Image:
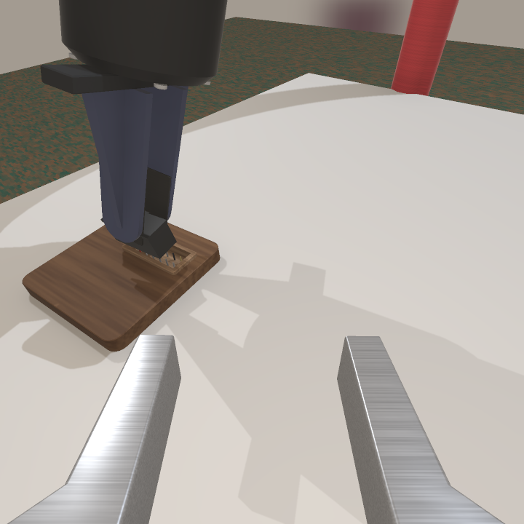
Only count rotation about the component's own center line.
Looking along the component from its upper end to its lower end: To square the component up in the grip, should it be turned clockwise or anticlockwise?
Anticlockwise
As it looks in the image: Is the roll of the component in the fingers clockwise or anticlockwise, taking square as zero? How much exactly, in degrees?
Clockwise, 13°
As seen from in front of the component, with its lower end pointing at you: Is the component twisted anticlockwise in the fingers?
Yes
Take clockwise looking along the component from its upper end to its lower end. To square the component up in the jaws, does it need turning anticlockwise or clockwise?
Anticlockwise
